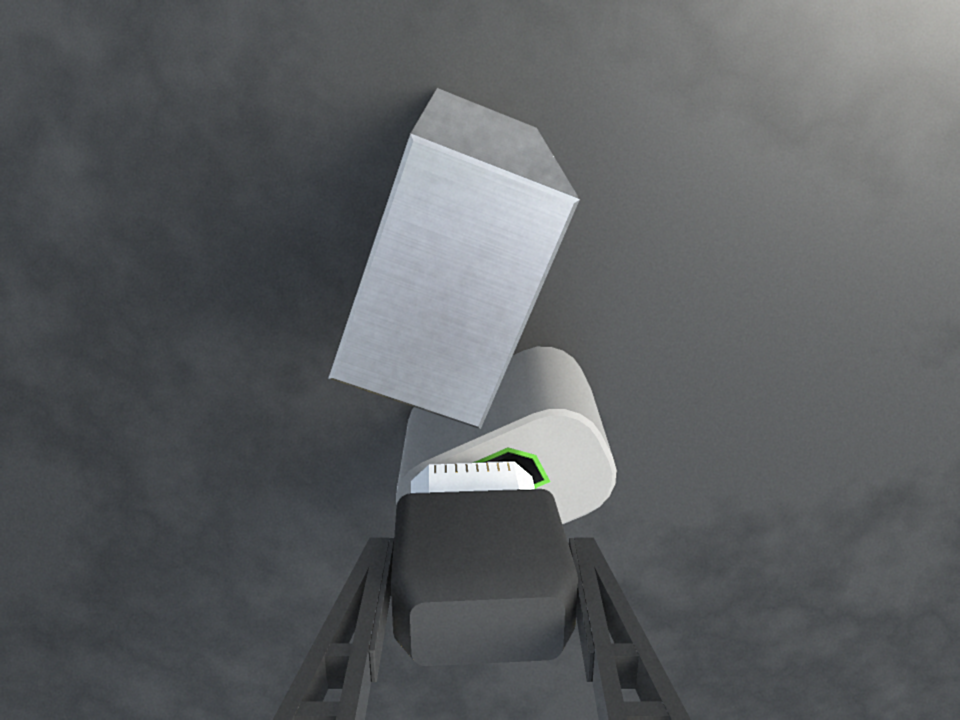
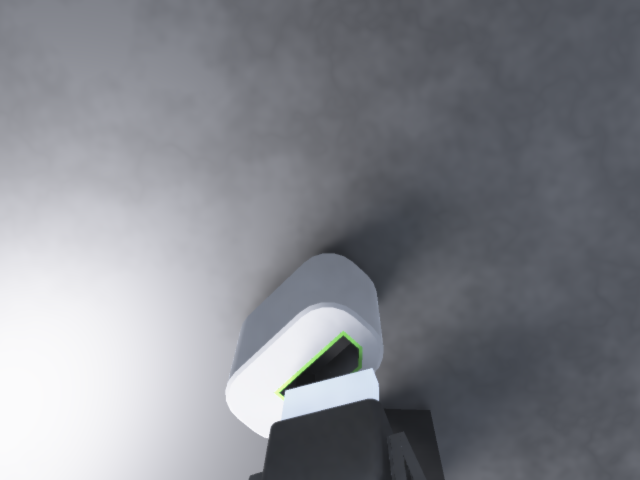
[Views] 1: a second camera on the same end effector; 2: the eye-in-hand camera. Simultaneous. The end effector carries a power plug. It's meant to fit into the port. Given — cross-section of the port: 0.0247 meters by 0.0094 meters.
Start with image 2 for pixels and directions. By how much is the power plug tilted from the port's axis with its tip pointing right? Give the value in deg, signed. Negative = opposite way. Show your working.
Tip at (333, 391)
20 mm back along its center line: (330, 443)
If it were straight, that would be at (333, 439)
The difference has a component of 3.0 px left
At about 4.23 px/mm, that's 3.0 / 4.23 = 0.7 mm
Its back end leans asin(0.7 / 20) = 2° that way, so its tip points right
Answer: 2
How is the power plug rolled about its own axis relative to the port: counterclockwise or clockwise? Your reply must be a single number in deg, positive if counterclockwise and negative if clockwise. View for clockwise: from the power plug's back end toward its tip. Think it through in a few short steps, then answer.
Across its tip, its midline runs from (291, 402) to (377, 380)
Matched to the port, that would run from (302, 417) to (366, 365)
So it's rolled about 26° clockwise
Answer: -26
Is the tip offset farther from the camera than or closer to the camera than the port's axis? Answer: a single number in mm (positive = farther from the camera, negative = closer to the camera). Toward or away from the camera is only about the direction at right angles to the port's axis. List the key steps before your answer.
Image 2: tip at (333, 391), port at (323, 375)
Image 1: tip at (471, 482), port at (480, 485)
Let g be the gap along the axis, d the offset away from image 2's camera, and s the offset to the right in image 2
s ≈ 2.9 mm
In image 2 it looks 4.2 mm out along the axis: 0.53 g + 0.85 d - 0.01 s = 4.2
In image 1 it looks -0.7 mm out along the axis: 0.53 g - 0.79 d - 0.3 s = -0.7
Solving: g = 4.0 mm, d = 2.5 mm
Answer: 2.5
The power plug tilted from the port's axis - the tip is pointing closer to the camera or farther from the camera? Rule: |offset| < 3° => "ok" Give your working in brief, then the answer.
If it were straight, the power plug would be seen about 33° from end-on
It's seen about 37° from end-on
Its back end leans 37 - 33 = 4° farther from the camera, so its tip points closer to the camera
Answer: Closer
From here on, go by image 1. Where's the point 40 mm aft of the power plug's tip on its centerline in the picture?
(485, 611)
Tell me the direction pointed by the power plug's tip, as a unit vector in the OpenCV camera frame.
[-0.07, -0.34, 0.94]
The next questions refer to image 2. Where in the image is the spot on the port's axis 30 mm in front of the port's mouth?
(321, 446)
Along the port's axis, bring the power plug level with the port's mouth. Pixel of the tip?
(333, 383)
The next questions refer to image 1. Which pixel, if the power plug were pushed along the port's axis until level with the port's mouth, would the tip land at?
(471, 471)
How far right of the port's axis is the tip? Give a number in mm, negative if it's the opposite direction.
-1.8
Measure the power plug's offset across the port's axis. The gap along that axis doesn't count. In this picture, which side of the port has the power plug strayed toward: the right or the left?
It has strayed toward the left.
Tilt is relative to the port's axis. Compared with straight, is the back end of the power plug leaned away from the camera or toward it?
Toward the camera
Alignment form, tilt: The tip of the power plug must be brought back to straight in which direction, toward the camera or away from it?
The tip must be brought back 3° toward the camera.
